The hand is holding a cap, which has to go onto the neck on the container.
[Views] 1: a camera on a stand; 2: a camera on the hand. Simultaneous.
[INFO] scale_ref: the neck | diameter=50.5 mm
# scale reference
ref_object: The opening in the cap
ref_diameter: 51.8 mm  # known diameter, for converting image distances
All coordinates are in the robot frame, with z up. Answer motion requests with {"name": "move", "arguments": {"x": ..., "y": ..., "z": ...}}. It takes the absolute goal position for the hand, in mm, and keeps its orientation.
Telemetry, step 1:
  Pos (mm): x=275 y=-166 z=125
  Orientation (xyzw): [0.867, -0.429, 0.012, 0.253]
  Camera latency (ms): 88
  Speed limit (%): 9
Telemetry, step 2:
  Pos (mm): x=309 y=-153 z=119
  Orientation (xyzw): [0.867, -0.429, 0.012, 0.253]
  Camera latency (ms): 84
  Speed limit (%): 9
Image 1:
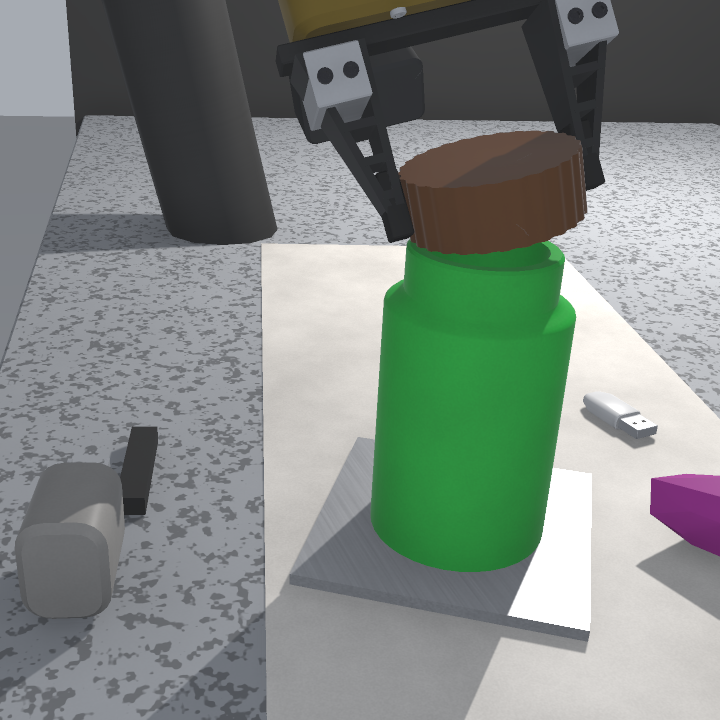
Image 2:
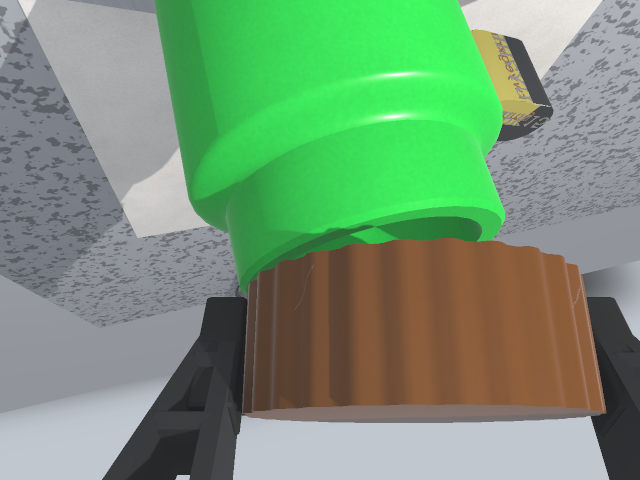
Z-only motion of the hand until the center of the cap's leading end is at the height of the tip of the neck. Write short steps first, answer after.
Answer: Now at x=309 y=-153 z=119
Move by x=0 y=0 z=-8
x: 309 + 0 = 309
y: -153 + 0 = -153
z: 119 - 8 = 111
=> {"name": "move", "arguments": {"x": 309, "y": -153, "z": 111}}
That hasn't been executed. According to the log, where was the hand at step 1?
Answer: x=275 y=-166 z=125
